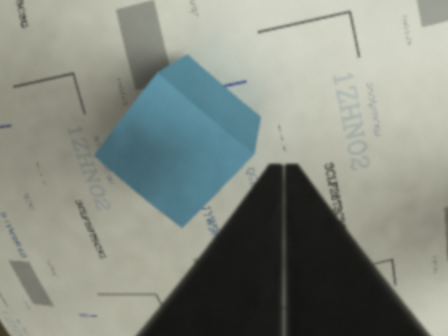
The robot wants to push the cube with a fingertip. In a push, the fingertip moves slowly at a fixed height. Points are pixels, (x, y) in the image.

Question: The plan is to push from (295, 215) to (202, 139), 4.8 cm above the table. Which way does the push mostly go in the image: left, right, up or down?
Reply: left

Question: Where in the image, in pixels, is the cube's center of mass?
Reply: (183, 136)

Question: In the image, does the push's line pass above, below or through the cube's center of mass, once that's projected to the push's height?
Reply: Above it

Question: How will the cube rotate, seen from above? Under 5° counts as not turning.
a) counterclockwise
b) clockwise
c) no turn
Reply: a
